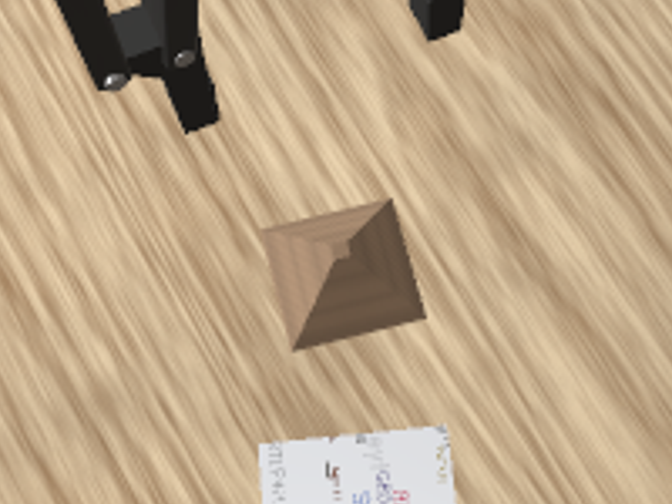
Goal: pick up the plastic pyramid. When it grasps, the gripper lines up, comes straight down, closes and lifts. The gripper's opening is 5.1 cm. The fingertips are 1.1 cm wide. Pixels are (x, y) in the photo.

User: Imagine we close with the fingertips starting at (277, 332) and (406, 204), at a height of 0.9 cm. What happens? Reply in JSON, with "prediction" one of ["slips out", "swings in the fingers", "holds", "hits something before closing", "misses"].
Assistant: {"prediction": "slips out"}
